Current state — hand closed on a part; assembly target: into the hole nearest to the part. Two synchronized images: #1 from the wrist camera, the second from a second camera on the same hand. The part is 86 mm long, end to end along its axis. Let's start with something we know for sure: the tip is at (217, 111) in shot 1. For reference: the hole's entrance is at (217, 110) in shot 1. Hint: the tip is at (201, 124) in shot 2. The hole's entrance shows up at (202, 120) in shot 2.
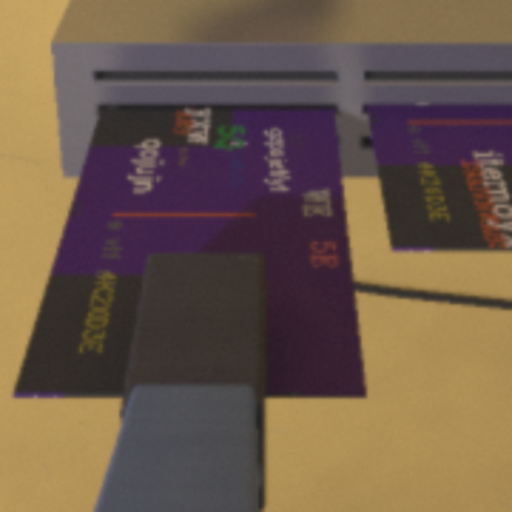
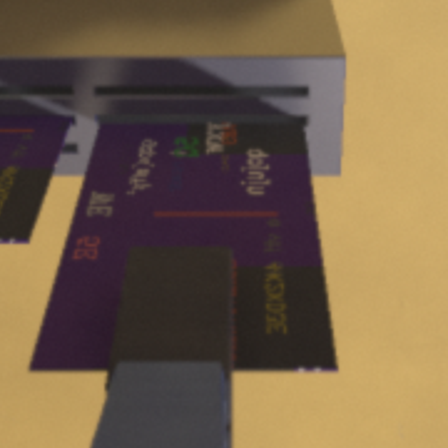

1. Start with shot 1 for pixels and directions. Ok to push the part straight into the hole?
Yes. It's lined up and straight, so push it straight in.
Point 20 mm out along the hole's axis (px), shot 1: (213, 157)
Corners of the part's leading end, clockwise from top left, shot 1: (106, 109), (328, 109), (328, 112), (106, 112)
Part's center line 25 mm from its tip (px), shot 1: (211, 171)
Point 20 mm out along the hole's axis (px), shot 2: (199, 161)
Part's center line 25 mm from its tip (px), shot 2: (197, 177)
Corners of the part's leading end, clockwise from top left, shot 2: (104, 123), (299, 123), (298, 126), (104, 126)
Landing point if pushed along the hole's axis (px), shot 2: (202, 122)
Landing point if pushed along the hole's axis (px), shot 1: (217, 108)
